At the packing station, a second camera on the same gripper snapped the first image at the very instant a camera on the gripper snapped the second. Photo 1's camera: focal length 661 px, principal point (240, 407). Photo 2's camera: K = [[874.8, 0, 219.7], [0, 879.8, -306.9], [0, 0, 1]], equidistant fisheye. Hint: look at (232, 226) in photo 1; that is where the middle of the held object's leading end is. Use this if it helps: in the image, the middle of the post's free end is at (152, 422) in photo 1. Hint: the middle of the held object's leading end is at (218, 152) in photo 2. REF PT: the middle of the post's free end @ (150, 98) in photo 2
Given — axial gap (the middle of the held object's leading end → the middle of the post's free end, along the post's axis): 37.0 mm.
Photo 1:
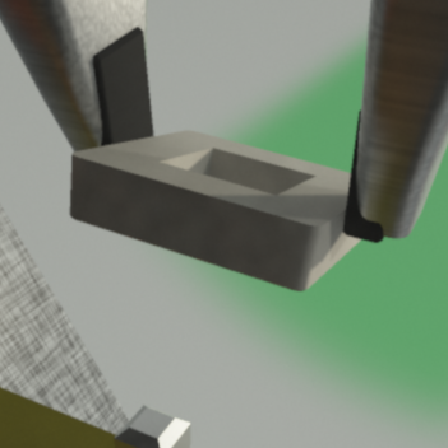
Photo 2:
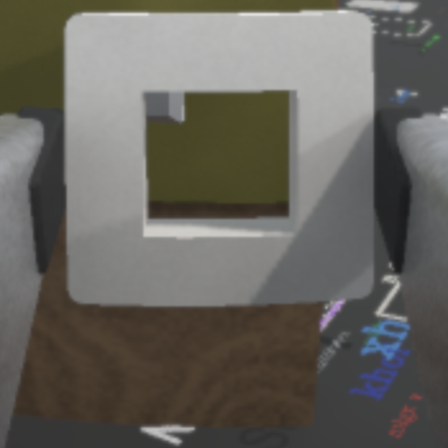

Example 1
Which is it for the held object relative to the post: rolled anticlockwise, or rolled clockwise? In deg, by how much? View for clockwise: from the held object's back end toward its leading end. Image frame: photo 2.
Anticlockwise, 1.1°
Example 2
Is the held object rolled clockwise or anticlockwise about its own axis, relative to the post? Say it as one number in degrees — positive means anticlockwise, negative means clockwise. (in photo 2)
1.1
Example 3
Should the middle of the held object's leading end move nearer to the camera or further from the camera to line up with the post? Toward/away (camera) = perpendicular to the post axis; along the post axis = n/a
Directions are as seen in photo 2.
Further
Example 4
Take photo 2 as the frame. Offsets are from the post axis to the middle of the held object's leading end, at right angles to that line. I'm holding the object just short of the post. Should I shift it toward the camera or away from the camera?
I should shift it away from the camera.
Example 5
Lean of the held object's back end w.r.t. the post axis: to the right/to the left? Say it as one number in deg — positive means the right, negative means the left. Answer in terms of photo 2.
0.3
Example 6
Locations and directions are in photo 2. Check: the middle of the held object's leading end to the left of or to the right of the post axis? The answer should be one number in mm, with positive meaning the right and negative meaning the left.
9
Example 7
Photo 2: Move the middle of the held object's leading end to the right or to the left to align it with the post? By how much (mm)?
Left, 9 mm
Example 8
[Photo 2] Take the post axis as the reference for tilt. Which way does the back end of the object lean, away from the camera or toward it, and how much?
Toward the camera, 12.9 degrees.
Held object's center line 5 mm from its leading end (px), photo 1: (238, 189)
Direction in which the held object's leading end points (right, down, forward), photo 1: [-0.17, 0.83, 0.52]
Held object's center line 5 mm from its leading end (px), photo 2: (219, 160)
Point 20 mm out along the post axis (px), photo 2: (140, 148)
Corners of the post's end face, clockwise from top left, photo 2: (131, 80), (169, 81), (168, 115), (131, 114)
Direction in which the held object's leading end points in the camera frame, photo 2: [-0.04, 0.33, 0.94]
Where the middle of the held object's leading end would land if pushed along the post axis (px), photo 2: (215, 57)
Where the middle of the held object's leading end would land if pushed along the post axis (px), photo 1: (221, 417)
